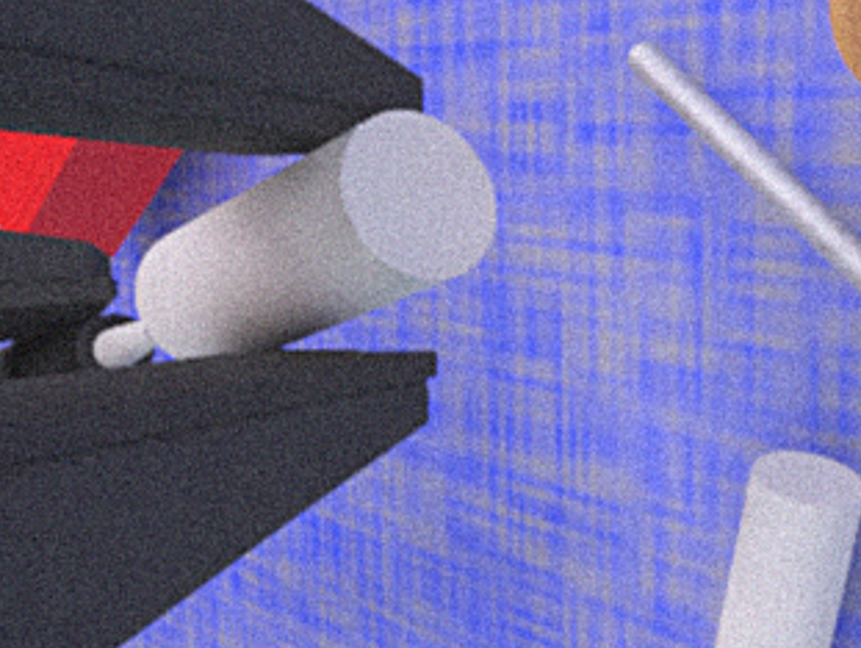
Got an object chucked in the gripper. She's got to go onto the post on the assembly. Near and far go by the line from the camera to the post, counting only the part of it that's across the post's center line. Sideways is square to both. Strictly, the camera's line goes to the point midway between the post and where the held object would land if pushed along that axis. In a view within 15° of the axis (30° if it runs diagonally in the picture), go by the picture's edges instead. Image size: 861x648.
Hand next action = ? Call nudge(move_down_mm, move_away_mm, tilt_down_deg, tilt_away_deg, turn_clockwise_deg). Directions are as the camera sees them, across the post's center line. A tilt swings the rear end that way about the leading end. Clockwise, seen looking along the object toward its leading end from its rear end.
nudge(0.4, -0.4, 0, 0, 0)
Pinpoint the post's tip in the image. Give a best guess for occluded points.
(157, 329)
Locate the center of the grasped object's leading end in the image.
(210, 298)
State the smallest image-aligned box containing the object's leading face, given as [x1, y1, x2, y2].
[133, 228, 281, 369]
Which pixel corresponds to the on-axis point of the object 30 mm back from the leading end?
(415, 198)
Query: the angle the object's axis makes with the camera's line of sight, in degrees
29°
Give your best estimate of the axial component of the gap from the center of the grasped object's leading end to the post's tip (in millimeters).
9.8 mm
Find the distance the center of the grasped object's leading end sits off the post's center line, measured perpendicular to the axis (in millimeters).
0.5 mm
